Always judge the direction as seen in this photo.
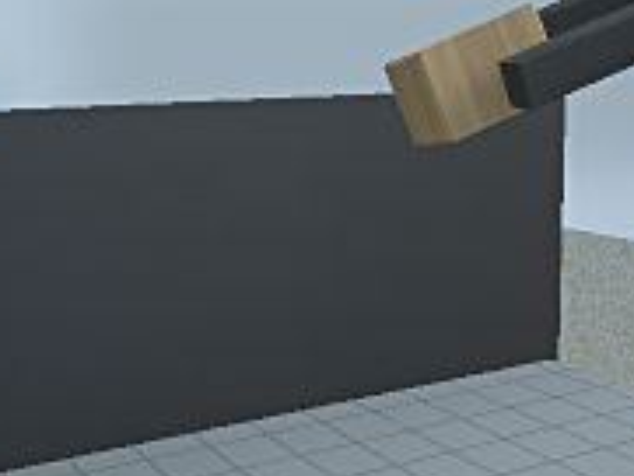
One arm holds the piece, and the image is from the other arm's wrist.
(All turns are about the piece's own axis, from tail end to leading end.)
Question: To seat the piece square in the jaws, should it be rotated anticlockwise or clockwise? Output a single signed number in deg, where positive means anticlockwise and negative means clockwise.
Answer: -10
